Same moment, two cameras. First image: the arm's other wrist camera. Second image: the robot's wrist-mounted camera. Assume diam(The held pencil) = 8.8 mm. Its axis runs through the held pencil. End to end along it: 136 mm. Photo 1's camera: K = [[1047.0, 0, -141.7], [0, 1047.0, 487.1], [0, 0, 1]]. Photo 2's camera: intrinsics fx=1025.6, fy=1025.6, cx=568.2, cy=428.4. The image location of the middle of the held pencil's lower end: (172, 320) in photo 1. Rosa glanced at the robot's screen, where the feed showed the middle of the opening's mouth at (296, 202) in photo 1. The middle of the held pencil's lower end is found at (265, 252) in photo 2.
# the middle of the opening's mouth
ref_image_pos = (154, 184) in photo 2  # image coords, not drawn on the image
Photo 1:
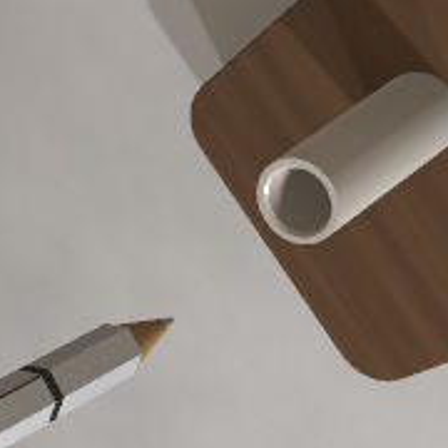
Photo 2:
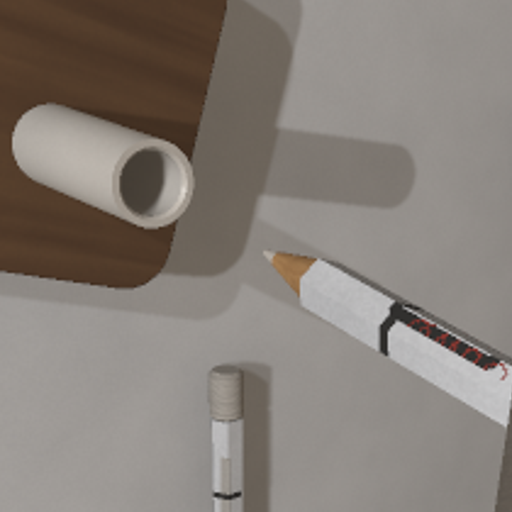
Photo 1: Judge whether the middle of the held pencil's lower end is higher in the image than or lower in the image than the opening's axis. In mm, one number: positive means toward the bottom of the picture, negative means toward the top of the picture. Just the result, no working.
3.5
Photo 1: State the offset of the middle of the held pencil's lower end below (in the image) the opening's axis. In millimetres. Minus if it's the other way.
3.5
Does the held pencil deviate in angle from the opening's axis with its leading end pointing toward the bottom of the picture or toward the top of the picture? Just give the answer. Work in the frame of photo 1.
Down
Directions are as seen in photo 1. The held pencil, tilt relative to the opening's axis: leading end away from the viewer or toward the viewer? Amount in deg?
7 degrees away
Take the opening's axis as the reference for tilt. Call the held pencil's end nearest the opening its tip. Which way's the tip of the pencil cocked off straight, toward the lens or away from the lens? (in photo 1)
Away
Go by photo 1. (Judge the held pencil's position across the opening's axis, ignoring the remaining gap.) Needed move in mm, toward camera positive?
-3.1 mm
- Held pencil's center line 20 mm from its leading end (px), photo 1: (84, 368)
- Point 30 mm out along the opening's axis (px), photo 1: (181, 285)
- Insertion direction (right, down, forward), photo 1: [0.76, -0.54, 0.35]
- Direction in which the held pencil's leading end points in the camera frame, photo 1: [0.78, -0.43, 0.46]
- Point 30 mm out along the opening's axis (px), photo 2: (256, 223)
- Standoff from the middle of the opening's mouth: 38.2 mm
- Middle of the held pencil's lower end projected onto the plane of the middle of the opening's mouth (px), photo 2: (132, 198)
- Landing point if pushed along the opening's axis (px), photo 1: (321, 209)
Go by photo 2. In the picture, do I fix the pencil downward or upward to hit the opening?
Fix it upward in the picture.
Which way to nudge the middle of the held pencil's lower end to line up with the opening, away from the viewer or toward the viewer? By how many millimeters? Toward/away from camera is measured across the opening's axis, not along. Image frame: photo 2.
2.9 mm away
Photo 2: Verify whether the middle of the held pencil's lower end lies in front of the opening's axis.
Yes
